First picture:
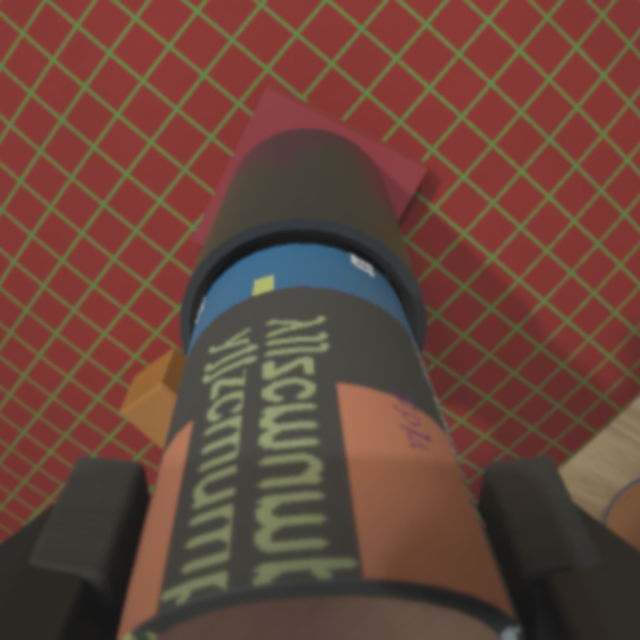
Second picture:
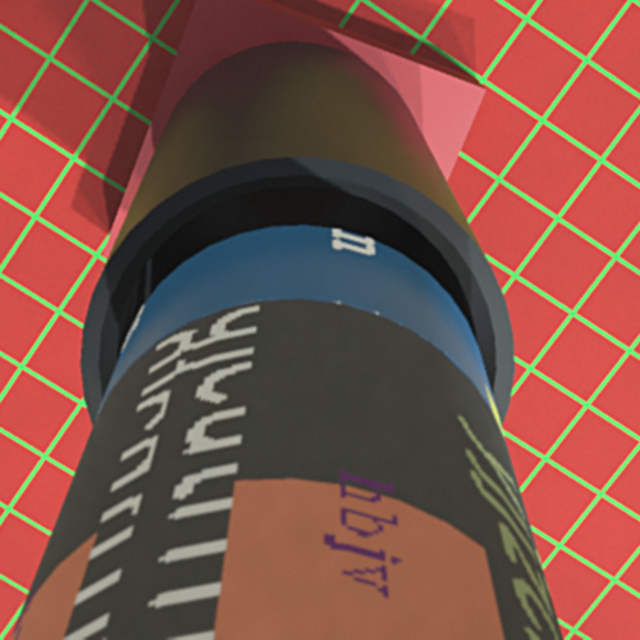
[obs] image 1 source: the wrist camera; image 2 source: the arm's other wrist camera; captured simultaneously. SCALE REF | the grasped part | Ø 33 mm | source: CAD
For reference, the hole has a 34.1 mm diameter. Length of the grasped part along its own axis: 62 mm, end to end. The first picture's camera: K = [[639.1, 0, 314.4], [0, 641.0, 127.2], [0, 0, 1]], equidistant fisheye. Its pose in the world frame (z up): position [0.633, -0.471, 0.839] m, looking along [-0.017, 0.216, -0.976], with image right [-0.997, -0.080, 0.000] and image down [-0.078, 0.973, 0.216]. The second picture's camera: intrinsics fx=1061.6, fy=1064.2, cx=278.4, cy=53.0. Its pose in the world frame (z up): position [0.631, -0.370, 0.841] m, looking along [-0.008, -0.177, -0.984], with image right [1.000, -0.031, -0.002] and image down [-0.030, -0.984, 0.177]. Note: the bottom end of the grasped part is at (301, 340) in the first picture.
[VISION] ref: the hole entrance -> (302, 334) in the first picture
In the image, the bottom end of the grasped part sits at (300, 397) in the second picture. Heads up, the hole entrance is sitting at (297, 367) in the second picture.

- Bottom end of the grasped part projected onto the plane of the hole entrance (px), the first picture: (301, 328)
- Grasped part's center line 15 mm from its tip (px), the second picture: (296, 501)
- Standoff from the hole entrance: 4 mm

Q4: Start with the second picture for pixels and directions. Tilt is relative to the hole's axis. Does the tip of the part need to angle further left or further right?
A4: Further left

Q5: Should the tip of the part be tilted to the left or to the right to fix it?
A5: The tip should be tilted to the left.
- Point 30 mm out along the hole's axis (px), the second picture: (304, 582)
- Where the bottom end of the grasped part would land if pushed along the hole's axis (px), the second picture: (300, 377)

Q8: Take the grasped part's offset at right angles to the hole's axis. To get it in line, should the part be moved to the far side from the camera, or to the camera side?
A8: To the camera side, 1 mm.

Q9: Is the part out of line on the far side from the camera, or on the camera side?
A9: On the far side from the camera, 1 mm.
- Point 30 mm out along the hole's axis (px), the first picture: (298, 457)
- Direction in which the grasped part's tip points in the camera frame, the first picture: [-0.04, -0.19, 0.98]
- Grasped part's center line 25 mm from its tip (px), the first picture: (306, 439)

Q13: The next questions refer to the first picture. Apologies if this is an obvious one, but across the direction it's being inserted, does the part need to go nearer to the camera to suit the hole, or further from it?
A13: further

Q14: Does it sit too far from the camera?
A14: No.
